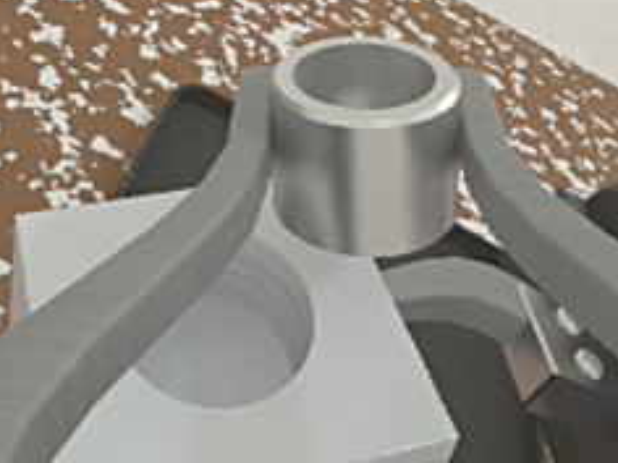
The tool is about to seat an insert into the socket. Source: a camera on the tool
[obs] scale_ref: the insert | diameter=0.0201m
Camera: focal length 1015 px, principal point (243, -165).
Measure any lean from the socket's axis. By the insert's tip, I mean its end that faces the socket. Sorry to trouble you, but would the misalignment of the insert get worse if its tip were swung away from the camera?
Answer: No
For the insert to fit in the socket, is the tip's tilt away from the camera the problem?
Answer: No
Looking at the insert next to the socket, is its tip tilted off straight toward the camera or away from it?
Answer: Its tip is tilted off toward the camera.
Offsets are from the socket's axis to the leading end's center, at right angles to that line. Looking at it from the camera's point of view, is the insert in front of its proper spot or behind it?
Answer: behind
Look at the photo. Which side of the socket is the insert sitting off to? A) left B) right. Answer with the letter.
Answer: B
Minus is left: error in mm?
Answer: 12.5 mm
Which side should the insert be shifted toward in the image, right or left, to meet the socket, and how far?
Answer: Left, 12.5 mm
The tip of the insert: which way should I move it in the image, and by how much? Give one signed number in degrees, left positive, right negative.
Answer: 13°
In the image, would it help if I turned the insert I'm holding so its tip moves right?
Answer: No
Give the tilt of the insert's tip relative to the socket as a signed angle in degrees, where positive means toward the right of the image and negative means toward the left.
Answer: +13°
